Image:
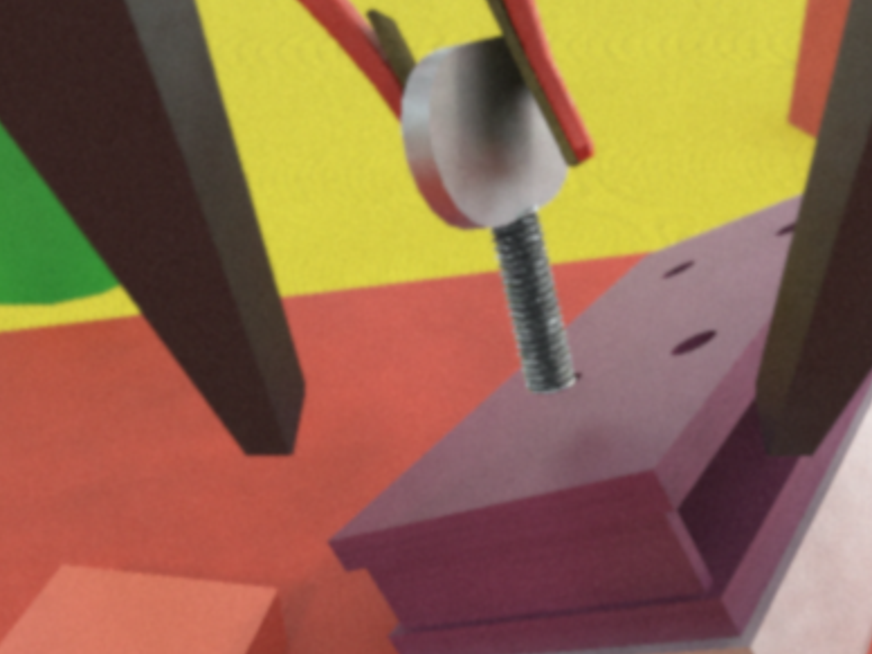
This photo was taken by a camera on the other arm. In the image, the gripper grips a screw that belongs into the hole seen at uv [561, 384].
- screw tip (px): [551, 386]
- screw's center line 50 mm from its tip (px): [492, 125]
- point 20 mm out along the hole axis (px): [519, 305]
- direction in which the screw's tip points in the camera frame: [0.21, 0.91, 0.36]
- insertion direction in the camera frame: [0.46, 0.85, 0.26]
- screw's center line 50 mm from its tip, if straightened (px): [424, 150]
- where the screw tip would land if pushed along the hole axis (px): [569, 418]
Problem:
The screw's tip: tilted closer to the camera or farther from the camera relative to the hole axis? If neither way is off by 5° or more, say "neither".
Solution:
farther
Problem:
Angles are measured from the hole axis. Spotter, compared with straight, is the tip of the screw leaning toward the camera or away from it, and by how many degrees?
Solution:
Away from the camera, 7°
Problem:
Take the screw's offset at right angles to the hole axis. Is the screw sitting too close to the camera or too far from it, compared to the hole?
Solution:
Too close
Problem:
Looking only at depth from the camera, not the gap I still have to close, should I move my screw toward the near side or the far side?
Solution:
Toward the far side.
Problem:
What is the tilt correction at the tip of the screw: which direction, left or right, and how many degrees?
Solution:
Right, 15°
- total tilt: 16°
